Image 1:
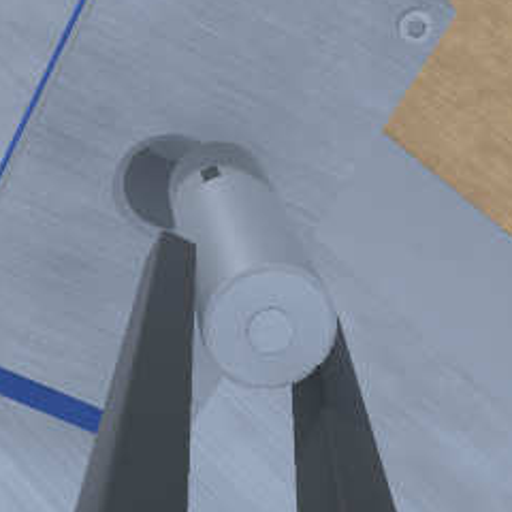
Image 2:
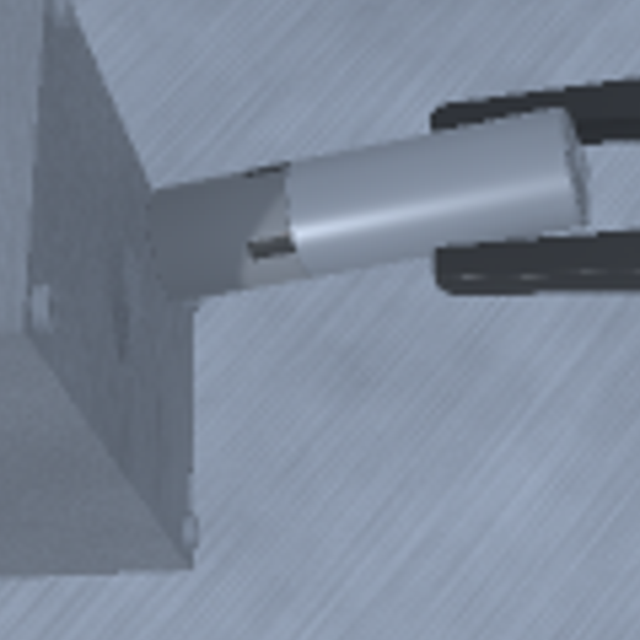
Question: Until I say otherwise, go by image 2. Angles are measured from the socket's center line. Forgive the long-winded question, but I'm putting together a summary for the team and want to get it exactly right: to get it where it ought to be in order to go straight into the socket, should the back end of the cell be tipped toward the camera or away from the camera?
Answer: Away
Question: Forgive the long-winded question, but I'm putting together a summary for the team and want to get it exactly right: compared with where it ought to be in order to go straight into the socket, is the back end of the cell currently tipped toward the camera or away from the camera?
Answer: Toward
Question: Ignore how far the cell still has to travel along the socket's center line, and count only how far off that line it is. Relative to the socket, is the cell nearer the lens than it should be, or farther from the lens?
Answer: Nearer
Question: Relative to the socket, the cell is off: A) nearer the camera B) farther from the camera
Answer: A
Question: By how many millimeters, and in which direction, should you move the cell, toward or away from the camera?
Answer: 4.6 mm away from the camera
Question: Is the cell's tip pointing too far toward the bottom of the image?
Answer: Yes
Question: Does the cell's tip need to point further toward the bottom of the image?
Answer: No
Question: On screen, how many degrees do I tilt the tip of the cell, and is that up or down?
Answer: 6.1°, up
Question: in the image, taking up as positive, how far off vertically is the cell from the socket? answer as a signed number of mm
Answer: +8.8 mm
